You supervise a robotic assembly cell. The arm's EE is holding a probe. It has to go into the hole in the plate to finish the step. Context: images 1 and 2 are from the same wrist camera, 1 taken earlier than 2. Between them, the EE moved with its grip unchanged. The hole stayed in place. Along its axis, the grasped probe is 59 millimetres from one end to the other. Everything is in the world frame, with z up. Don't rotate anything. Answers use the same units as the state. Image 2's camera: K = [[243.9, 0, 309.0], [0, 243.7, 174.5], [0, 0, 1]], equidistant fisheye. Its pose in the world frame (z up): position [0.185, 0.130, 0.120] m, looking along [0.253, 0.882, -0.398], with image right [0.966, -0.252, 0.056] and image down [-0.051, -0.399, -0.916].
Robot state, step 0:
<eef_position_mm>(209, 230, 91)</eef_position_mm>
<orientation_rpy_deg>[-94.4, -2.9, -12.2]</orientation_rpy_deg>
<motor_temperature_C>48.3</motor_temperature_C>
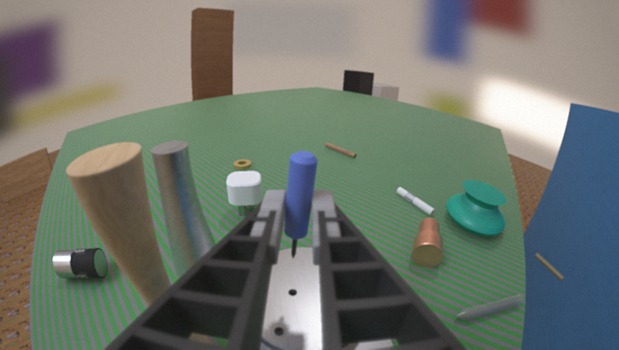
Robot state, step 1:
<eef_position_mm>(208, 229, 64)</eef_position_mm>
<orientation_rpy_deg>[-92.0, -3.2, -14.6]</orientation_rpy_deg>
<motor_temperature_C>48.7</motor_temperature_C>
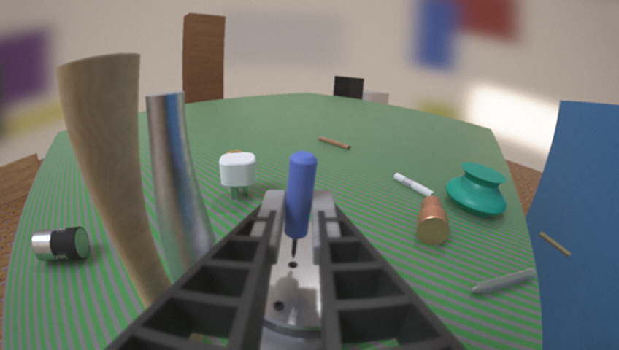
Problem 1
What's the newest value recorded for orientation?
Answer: [-92.0, -3.2, -14.6]
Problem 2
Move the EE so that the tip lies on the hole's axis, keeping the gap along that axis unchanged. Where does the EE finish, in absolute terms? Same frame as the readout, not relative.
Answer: (208, 230, 64)
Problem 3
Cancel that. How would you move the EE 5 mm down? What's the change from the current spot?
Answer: (0, 0, -5)
